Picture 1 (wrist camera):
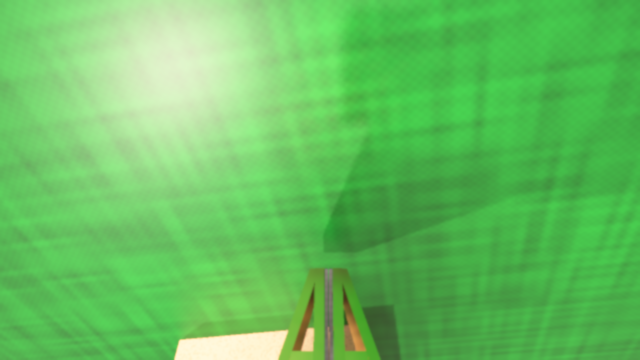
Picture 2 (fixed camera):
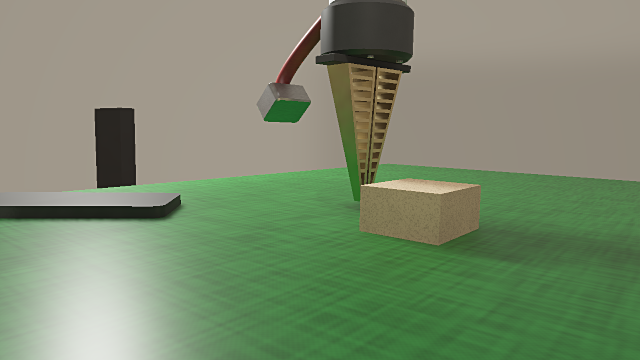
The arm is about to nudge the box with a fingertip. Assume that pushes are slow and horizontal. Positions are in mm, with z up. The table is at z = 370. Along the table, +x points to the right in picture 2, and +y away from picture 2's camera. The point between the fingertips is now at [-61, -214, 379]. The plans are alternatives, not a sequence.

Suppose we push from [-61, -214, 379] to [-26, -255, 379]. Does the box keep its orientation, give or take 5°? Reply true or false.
false

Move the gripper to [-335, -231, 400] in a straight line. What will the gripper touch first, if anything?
Nothing

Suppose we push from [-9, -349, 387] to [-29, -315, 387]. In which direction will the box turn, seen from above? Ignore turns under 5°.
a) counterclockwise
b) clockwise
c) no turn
b

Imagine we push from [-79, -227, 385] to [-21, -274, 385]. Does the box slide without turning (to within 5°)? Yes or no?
No

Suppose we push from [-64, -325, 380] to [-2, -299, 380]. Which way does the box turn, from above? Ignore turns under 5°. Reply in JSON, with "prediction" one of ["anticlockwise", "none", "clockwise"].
{"prediction": "anticlockwise"}

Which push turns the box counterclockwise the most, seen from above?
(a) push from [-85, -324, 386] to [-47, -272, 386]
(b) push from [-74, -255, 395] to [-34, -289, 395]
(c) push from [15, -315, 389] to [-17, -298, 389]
(b)
